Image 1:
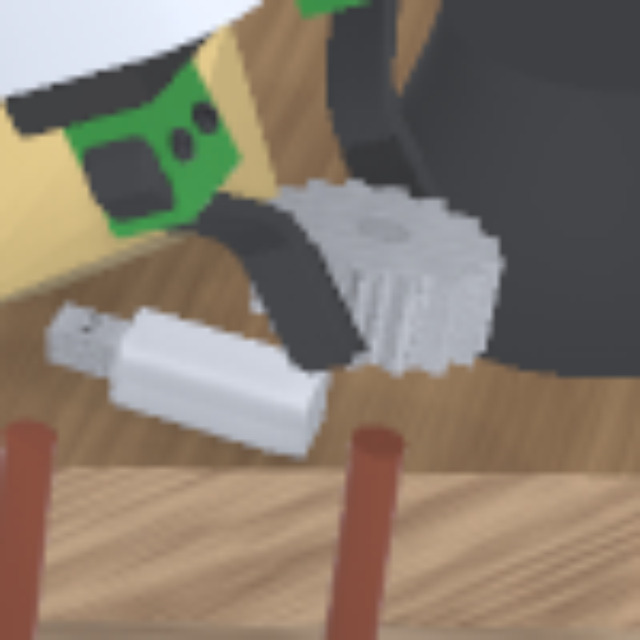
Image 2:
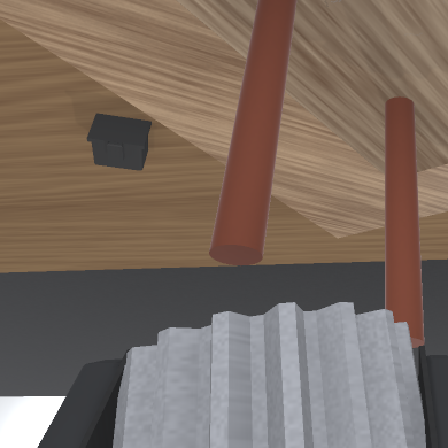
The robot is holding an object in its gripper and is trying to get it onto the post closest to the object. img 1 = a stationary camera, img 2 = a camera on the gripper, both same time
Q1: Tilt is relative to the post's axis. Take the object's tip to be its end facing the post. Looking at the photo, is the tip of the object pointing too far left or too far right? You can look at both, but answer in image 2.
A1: It's pointing too far left.

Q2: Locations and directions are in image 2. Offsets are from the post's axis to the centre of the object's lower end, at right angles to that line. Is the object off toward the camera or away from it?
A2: toward

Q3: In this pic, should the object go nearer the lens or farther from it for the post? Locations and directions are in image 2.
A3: Farther

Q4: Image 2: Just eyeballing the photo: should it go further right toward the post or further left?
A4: It should go further left.
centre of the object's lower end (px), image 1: (366, 318)
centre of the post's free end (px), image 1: (378, 441)
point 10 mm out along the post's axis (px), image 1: (386, 379)
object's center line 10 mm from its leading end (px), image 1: (379, 251)
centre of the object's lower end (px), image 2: (271, 353)
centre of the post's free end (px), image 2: (236, 255)
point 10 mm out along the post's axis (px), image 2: (223, 335)
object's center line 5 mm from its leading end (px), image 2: (273, 403)
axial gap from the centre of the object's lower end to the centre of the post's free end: 13 mm
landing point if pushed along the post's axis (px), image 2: (284, 238)
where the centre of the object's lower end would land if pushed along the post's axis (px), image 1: (355, 400)

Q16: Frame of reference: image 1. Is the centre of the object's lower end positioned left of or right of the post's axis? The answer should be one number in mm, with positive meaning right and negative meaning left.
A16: -4

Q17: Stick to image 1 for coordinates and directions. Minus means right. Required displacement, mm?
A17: -4 mm
